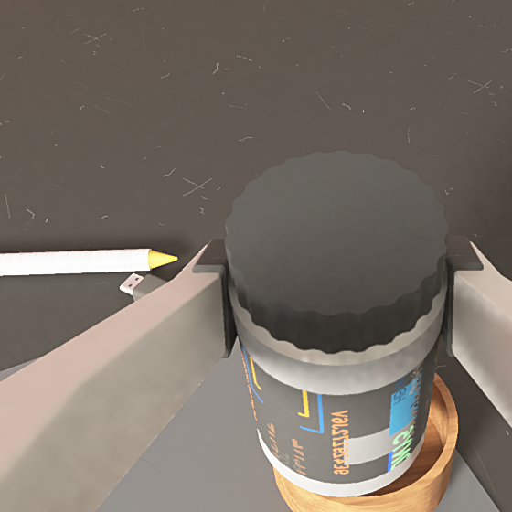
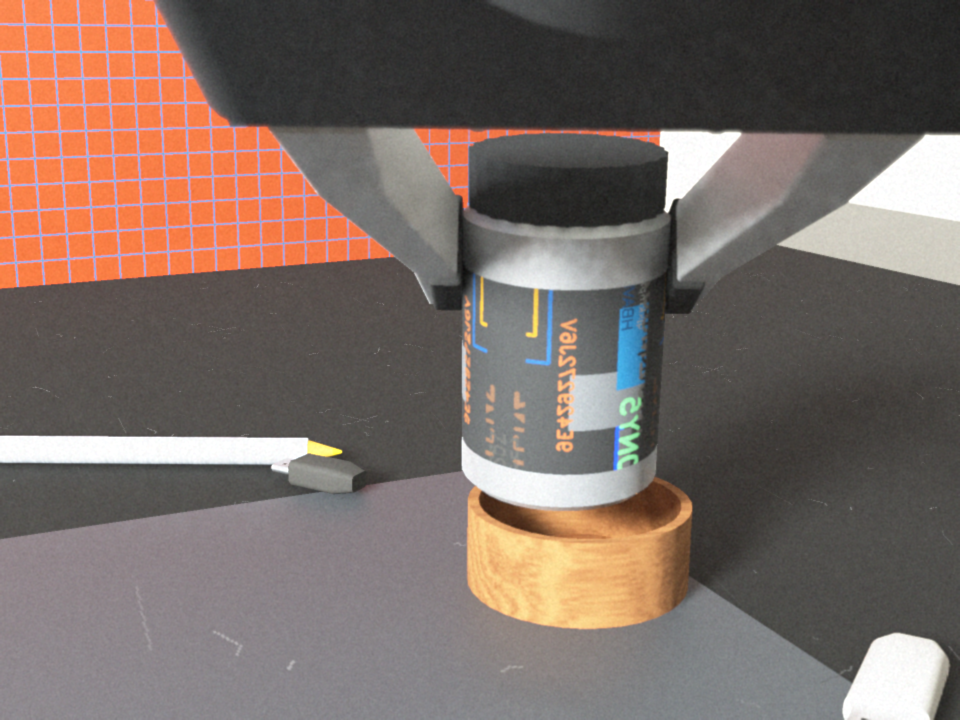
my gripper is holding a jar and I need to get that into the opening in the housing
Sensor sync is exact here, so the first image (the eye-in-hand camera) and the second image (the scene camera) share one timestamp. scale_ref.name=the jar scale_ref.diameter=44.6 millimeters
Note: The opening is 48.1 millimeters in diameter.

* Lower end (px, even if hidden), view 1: (341, 418)
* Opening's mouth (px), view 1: (362, 416)
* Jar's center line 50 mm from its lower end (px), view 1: (338, 304)
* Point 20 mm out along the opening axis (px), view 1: (362, 373)
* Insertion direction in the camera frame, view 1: [0.03, 0.72, 0.69]
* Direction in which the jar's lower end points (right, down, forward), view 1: [0.03, 0.66, 0.75]
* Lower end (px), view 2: (558, 472)
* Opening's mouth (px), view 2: (579, 500)
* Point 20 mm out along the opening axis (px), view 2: (582, 419)
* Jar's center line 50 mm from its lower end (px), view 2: (564, 262)
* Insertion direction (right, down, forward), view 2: [-0.01, 0.97, 0.25]
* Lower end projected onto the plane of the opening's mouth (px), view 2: (557, 509)
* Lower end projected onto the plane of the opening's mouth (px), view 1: (342, 437)

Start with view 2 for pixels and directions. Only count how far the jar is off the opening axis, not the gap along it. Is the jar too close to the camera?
Yes.

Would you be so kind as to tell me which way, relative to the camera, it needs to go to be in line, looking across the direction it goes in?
Away from the camera

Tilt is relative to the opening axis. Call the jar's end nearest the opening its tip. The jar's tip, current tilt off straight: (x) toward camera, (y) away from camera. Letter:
y

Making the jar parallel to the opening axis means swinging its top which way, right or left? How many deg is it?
0 degrees

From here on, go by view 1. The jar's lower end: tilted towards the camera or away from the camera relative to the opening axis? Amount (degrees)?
Away, 5 degrees

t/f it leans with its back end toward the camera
true
